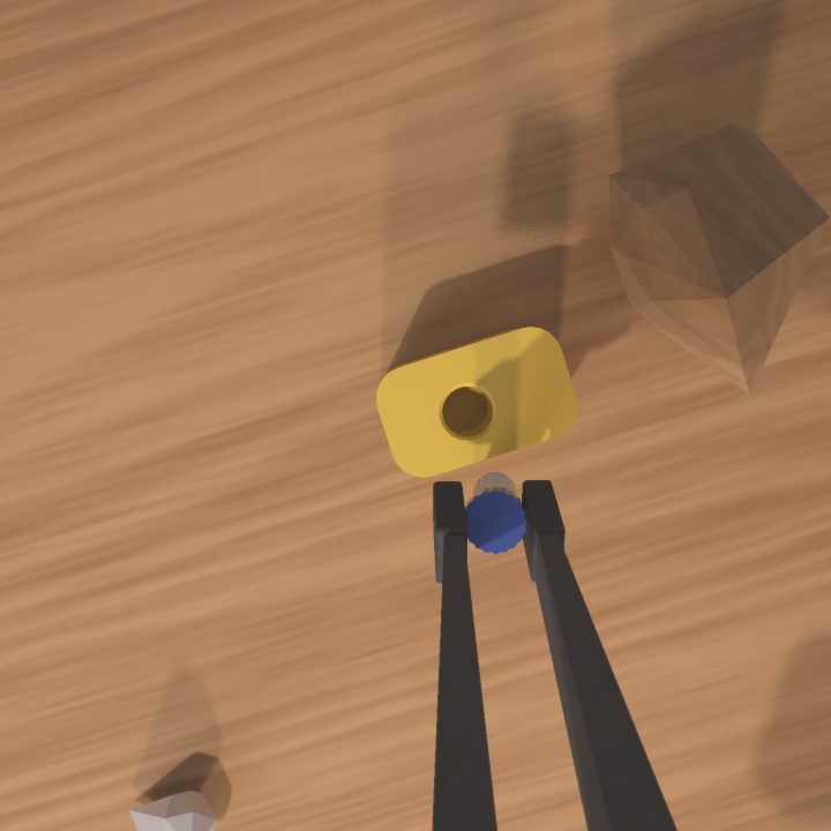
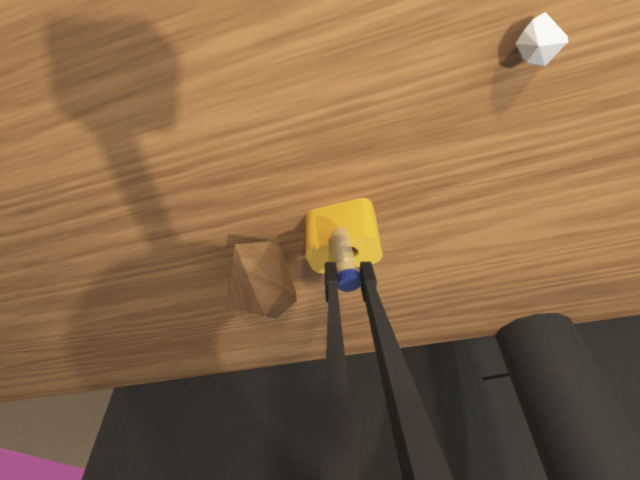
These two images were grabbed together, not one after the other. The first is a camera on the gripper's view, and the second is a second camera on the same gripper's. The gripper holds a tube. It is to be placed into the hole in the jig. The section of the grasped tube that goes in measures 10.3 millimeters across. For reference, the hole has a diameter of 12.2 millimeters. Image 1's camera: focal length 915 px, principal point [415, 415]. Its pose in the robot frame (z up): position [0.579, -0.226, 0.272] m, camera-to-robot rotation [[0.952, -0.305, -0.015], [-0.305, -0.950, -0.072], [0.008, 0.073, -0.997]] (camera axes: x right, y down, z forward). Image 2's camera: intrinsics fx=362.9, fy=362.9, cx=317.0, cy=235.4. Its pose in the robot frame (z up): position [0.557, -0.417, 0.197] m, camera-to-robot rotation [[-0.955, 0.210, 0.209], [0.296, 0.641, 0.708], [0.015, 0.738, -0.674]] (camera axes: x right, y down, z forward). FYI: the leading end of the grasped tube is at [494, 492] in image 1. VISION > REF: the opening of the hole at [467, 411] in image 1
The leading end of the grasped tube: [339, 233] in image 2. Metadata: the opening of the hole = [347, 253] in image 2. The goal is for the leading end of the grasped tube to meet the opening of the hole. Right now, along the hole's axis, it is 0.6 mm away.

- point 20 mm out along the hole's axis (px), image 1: [473, 418]
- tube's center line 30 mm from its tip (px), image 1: [494, 516]
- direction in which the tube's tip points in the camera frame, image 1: [0.09, -0.08, 0.99]
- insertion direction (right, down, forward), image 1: [-0.01, -0.07, 1.00]
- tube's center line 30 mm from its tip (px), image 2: [347, 274]
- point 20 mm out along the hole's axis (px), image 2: [350, 280]
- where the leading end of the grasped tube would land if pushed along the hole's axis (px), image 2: [338, 232]
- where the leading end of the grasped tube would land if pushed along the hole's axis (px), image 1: [494, 492]
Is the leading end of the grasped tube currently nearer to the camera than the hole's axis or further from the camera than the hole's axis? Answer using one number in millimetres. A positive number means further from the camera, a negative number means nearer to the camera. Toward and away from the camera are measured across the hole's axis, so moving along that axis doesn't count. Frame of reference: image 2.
-20.0
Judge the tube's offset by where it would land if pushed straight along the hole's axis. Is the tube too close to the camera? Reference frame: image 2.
Yes.
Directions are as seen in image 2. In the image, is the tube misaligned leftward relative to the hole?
Yes
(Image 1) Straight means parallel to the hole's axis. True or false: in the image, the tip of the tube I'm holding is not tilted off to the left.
True
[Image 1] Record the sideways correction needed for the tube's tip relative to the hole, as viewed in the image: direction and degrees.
Left, 5°
